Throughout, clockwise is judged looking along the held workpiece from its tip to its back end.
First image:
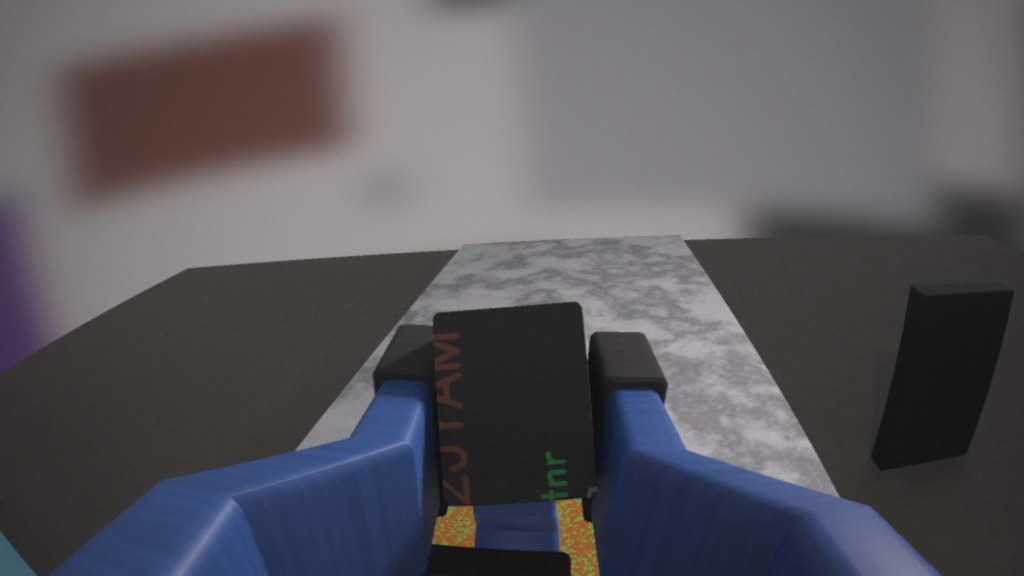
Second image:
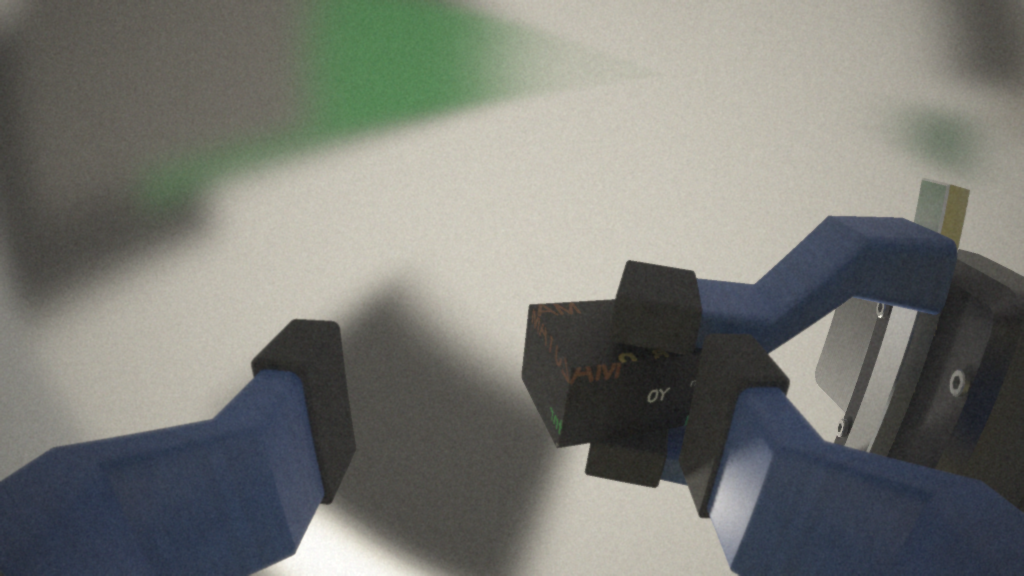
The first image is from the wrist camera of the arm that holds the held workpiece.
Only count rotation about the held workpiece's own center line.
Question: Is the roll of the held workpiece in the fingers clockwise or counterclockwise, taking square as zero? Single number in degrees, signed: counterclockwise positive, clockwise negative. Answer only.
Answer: -6
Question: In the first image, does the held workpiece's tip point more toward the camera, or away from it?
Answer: away
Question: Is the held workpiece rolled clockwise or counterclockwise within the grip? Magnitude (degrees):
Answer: 6° clockwise
